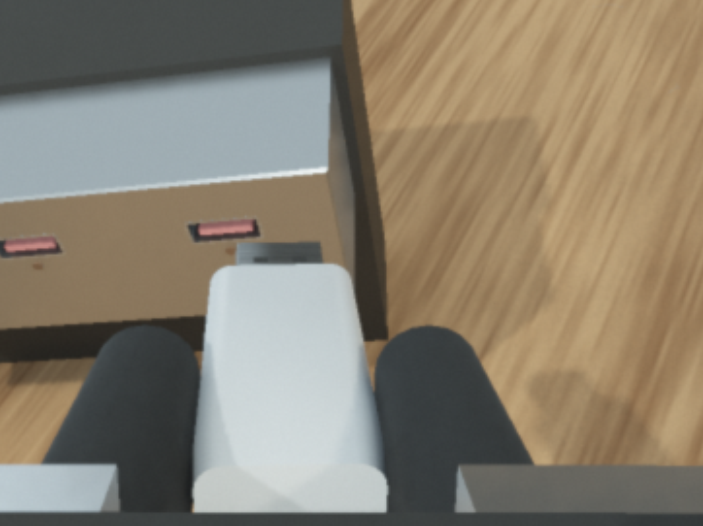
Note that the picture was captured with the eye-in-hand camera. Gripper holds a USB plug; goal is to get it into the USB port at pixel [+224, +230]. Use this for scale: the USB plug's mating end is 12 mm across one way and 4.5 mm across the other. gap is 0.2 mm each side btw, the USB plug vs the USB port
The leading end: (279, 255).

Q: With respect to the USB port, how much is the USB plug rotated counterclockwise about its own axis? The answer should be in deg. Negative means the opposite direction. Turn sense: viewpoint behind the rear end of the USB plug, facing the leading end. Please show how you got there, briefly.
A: Across its leading end, its midline runs from (237, 256) to (321, 255)
Matched to the USB port, that would run from (238, 262) to (320, 248)
So it's rolled about 10° clockwise
Answer: -10
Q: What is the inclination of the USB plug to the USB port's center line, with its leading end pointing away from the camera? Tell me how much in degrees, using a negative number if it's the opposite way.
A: +24
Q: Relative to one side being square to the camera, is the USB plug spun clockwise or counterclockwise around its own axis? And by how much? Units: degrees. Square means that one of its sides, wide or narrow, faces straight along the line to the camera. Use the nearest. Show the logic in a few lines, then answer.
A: Across its leading end, its midline runs from (237, 256) to (321, 255)
Square to the camera, that would run from (237, 257) to (321, 254)
So it's rolled about 2° clockwise
Answer: clockwise, 2°
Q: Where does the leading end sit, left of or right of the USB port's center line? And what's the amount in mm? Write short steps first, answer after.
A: Leading end at (279, 255), USB port at (224, 230)
Gap along the axis ≈ 22.0 mm
Pushed straight in, it lands at (286, 149)
Its miss has a component of 54.0 px right
Scale that way ≈ 5.98 px/mm
Offset = 54.0 / 5.98 = 9.0 mm
Answer: right, 9.0 mm
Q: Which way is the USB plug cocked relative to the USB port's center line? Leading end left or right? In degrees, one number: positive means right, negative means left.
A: -2
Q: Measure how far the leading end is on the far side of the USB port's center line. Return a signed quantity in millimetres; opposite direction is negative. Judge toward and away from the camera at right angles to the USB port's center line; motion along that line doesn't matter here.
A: -20.9
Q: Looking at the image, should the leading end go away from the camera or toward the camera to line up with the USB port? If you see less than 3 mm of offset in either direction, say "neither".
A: away
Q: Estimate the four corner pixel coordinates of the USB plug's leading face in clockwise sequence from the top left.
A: (236, 242), (321, 240), (321, 269), (237, 270)
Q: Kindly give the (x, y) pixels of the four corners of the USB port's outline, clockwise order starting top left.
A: (186, 224), (255, 218), (261, 236), (193, 242)
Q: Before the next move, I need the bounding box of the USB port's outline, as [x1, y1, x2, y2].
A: [186, 218, 261, 242]
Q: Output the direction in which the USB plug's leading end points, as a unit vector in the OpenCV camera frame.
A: [-0.02, -0.45, 0.89]
